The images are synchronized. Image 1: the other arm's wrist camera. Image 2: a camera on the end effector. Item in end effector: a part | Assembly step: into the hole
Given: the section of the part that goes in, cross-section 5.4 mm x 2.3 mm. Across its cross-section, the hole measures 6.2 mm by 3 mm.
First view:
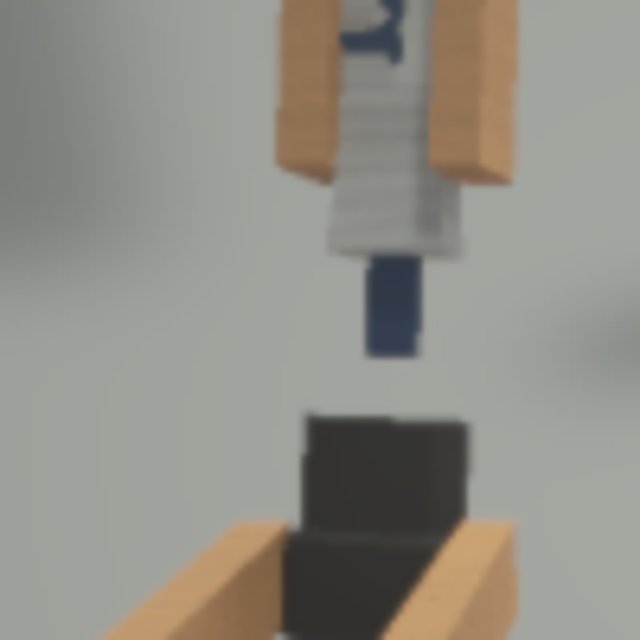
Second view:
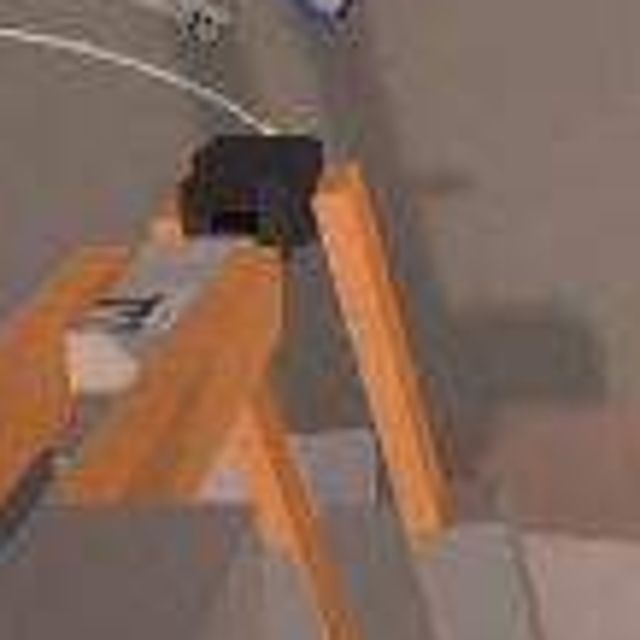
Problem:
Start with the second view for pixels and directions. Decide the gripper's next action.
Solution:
It's lined up and straight, so slide it straight in.

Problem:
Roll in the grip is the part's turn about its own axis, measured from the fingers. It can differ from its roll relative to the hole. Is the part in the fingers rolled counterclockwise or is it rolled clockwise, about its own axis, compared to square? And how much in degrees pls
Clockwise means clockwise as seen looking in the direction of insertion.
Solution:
Hard to tell from this view: probably between 16° clockwise and 19° counterclockwise. I'd look again from closer, or from another side.
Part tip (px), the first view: [391, 357]
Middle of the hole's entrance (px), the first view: [389, 417]
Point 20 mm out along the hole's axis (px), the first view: [397, 230]
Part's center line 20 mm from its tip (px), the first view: [398, 170]
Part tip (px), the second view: [223, 237]
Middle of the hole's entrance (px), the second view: [234, 223]
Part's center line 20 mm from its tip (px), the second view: [183, 287]
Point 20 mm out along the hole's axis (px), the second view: [198, 269]
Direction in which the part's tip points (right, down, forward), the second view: [0.00, -0.26, 0.97]
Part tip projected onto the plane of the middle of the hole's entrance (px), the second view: [234, 223]
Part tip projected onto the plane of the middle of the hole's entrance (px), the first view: [389, 417]

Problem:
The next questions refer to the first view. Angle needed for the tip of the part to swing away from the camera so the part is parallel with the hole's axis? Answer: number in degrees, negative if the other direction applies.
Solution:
0
